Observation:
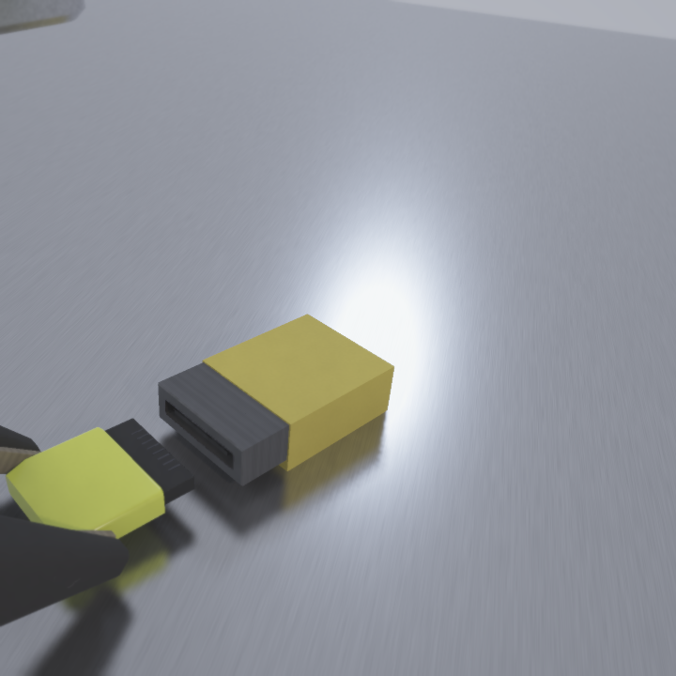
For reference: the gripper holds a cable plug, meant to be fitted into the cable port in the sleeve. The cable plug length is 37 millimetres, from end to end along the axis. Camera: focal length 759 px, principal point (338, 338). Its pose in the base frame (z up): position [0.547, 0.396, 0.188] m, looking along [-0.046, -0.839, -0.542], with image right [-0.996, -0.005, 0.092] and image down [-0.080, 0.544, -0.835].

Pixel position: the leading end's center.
(163, 451)
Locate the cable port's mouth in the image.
(197, 433)
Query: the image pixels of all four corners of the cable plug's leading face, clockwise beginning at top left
(133, 417), (194, 476), (195, 488), (134, 429)
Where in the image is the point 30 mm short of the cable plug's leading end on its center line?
(58, 503)
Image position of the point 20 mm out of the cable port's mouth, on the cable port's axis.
(136, 464)
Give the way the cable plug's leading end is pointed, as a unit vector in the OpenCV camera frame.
[0.72, -0.34, 0.60]
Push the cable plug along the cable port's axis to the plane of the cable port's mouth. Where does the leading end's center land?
(198, 433)
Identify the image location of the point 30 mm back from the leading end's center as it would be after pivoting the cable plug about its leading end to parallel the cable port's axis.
(60, 504)
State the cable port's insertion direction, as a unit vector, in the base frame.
[-0.69, -0.72, 0.00]
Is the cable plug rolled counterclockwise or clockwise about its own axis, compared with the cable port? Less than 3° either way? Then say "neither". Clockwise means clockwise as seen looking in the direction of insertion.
neither
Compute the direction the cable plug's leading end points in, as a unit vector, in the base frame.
[-0.72, -0.69, 0.02]
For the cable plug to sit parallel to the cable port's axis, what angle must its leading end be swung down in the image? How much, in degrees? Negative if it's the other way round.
-0.8
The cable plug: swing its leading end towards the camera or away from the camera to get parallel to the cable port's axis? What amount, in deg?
Away, 2.7°
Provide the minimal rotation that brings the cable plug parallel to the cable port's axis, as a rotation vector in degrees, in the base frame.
[1, -1, 2]
